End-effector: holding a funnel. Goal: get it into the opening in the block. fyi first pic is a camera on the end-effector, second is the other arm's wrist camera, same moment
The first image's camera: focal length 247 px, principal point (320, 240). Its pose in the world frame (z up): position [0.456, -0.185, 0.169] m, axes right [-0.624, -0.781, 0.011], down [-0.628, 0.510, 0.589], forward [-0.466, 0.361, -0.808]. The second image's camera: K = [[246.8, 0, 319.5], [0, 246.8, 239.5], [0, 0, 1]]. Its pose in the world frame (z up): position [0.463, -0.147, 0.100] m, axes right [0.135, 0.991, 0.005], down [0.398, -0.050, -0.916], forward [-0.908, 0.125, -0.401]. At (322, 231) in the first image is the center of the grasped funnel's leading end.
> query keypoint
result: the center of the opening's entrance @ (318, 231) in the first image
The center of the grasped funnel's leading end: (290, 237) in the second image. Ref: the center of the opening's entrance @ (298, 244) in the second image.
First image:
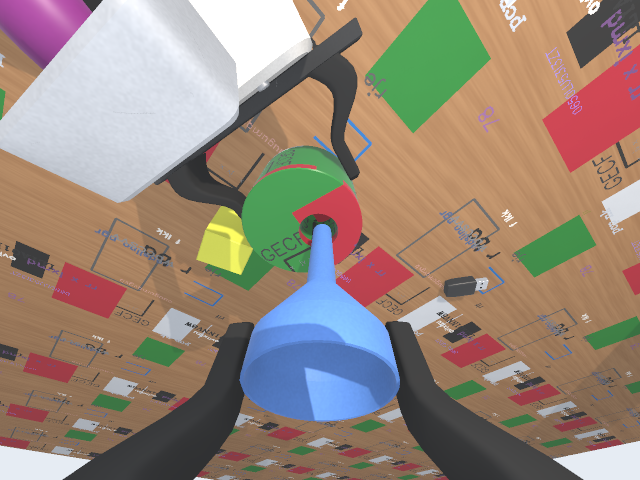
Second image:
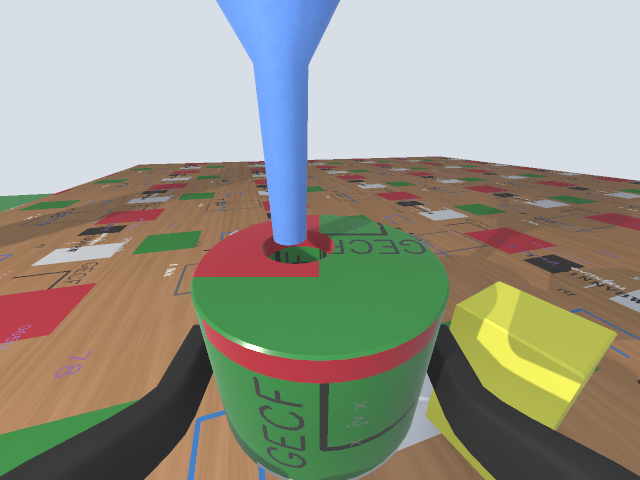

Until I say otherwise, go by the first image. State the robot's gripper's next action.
It's lined up and straight, so push it straight in.

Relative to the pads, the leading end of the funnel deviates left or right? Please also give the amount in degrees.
1° right
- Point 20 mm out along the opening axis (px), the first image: (317, 257)
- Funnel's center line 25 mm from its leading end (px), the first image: (321, 267)
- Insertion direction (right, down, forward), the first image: [0.01, -0.55, 0.83]
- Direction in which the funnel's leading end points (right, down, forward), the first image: [0.02, -0.56, 0.83]
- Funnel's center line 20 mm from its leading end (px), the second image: (285, 154)
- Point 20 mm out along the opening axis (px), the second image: (294, 163)
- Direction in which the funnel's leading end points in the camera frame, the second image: [-0.01, 0.90, 0.45]
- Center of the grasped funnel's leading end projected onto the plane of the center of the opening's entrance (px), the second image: (290, 244)
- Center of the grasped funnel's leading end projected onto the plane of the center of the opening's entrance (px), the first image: (322, 229)

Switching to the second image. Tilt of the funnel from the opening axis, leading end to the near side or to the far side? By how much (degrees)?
0°
